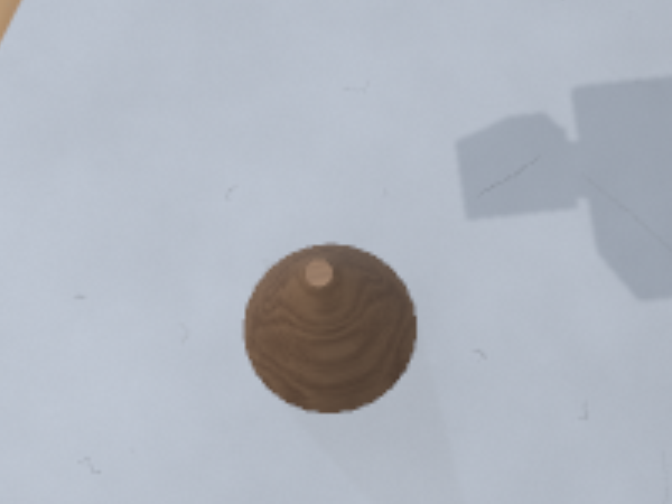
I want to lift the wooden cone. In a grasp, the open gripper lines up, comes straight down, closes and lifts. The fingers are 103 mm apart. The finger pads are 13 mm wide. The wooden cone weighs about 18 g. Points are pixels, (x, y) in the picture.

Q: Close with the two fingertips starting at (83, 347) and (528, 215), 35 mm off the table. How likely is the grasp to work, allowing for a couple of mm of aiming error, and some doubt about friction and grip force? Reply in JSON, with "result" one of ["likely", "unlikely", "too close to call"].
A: {"result": "likely"}
